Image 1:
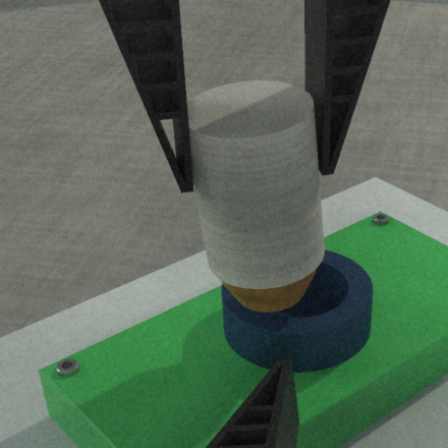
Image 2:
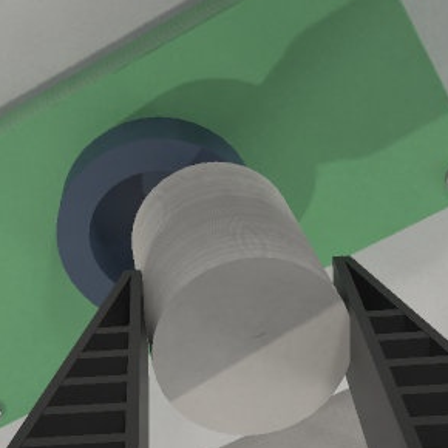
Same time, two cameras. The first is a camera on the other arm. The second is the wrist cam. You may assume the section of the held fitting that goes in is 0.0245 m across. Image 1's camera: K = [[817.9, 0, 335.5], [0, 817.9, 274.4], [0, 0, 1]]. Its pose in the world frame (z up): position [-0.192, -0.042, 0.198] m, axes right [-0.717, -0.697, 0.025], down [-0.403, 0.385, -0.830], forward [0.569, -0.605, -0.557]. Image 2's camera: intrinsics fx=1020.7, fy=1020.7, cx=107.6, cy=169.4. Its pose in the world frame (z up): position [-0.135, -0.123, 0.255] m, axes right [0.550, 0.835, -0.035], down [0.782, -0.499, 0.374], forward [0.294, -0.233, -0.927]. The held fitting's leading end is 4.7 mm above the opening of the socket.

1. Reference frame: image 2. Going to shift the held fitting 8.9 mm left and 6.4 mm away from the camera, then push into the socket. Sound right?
No. Swing the held fitting's back end 5.1° left, pivoting on its tip. Then make that move, and guide it straight in.
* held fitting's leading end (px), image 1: (271, 290)
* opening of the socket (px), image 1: (297, 286)
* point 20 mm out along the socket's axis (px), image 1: (297, 222)
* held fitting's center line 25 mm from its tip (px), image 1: (260, 208)
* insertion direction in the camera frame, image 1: [-0.02, 0.83, 0.56]
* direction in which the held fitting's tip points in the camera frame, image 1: [0.05, 0.80, 0.60]
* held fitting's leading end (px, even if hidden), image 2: (203, 212)
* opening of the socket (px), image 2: (159, 235)
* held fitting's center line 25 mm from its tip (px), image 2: (223, 269)
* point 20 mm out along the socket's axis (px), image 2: (160, 283)
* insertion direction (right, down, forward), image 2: [0.03, -0.37, 0.93]
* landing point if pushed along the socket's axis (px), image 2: (202, 203)
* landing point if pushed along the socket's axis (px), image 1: (271, 305)
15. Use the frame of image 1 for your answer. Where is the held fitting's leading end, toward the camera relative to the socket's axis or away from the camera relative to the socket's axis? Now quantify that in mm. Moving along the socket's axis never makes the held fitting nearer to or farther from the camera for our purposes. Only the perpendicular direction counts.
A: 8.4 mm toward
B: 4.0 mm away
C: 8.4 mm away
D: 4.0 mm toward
A
